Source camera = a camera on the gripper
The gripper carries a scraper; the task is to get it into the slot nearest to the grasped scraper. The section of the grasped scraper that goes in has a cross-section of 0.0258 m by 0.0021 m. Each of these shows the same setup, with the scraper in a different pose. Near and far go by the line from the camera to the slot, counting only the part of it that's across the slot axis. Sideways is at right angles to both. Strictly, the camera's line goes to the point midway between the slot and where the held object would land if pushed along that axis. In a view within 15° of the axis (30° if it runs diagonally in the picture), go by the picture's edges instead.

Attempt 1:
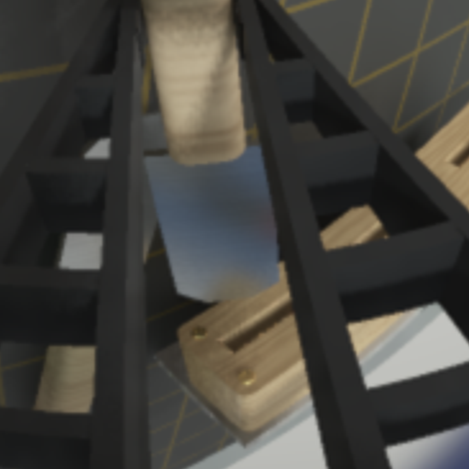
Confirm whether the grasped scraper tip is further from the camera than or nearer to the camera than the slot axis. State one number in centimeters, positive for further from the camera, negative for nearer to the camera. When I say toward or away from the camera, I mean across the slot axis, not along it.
-0.29
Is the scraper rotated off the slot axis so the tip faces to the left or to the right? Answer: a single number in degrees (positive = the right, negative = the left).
2
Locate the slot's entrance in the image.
[266, 319]
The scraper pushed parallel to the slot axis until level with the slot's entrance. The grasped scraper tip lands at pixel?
[233, 329]

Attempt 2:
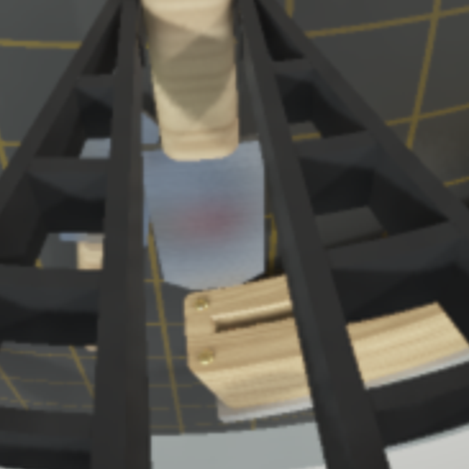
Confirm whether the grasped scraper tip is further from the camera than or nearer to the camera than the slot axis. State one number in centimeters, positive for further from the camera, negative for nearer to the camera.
-0.05
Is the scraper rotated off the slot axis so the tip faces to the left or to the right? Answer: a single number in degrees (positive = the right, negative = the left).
-11
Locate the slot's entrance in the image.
[261, 316]
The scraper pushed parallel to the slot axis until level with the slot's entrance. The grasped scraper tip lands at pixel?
[241, 326]

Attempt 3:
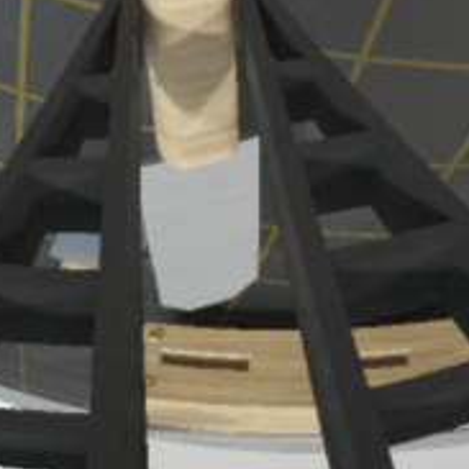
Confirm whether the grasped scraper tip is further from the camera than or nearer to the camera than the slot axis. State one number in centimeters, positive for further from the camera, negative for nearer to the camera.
-0.41
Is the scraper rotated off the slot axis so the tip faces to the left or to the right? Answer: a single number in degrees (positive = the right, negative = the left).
-1
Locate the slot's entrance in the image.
[204, 360]
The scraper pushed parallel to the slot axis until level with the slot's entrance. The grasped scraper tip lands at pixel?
[220, 368]

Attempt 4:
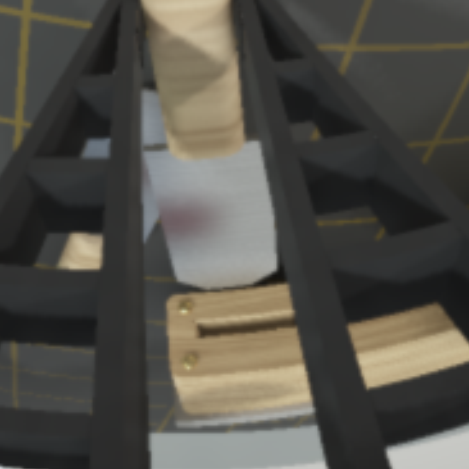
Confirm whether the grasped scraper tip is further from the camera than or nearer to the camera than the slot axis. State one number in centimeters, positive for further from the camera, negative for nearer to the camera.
0.05
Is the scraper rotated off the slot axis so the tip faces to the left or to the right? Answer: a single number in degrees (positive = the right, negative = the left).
2
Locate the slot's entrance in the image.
[247, 324]
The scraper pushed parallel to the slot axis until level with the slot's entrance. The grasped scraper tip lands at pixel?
[231, 324]

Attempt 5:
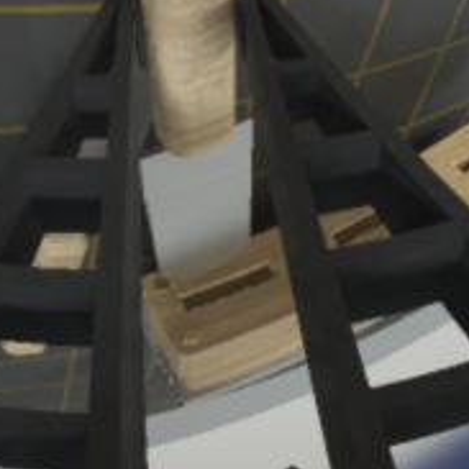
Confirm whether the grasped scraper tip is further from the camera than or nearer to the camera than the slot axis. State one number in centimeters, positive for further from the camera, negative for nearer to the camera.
-0.25
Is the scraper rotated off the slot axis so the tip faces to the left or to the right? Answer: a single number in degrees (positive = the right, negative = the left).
0
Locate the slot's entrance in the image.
[228, 286]
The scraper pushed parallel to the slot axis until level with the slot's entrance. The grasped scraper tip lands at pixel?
[207, 294]
